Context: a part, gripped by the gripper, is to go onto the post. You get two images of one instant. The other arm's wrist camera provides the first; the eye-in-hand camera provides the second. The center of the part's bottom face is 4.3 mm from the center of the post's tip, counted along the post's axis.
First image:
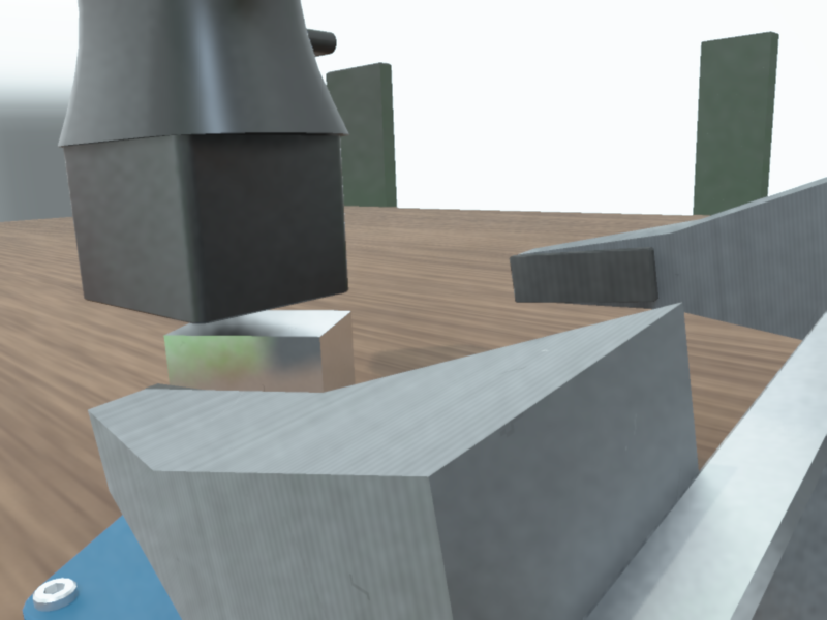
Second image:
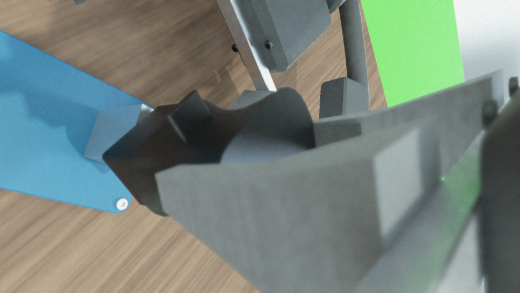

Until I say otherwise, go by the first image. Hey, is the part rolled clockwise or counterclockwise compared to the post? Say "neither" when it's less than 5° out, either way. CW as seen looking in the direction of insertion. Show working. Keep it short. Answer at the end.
Across its leading end, its midline runs from (132, 311) to (284, 282)
Matched to the post, that would run from (171, 314) to (250, 280)
So it's rolled about 31° clockwise
=> Clockwise
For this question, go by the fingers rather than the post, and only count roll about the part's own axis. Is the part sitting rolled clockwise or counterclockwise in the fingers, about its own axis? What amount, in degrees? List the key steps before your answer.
Across its leading end, its midline runs from (132, 311) to (284, 282)
Square in the fingers, that would run from (121, 305) to (301, 286)
So it's rolled about 25° counterclockwise
=> 25° counterclockwise
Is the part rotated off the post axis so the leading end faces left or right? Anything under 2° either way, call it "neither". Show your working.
Leading end at (215, 295)
30 mm back along its center line: (196, 100)
If it were straight, that would be at (196, 100)
The difference has a component of 0.0 px right
At about 6.92 px/mm, that's 0.0 / 6.92 = 0.0 mm
Its back end leans asin(0.0 / 30) = 0° that way
=> neither
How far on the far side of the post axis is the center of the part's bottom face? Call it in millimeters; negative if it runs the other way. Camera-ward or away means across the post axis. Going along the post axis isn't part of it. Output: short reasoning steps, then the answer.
The first image: leading end at (215, 295), post at (262, 322)
The second image: leading end at (151, 154), post at (151, 137)
Let g be the gap along the axis, d the offset away from the first image's camera, and s the offset to the right in the first image
s ≈ -6.9 mm
In the first image it looks 4.9 mm out along the axis: 0.98 g + 0.21 d + 0.01 s = 4.9
In the second image it looks -0.3 mm out along the axis: 0.54 g - 0.84 d - 0.04 s = -0.3
Solving: g = 4.3 mm, d = 3.5 mm
=> 3.5
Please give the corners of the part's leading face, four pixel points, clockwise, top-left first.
(79, 299), (227, 274), (354, 291), (199, 326)
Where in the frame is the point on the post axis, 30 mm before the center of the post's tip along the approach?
(246, 127)
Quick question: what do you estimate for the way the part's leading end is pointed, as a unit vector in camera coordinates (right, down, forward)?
[0.04, 0.98, 0.21]
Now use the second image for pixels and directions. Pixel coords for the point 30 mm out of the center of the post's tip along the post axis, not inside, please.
(195, 136)
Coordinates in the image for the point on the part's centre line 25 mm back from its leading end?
(188, 155)
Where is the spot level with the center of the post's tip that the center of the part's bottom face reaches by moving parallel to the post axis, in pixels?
(145, 154)
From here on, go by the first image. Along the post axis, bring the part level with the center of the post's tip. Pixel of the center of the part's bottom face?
(218, 321)
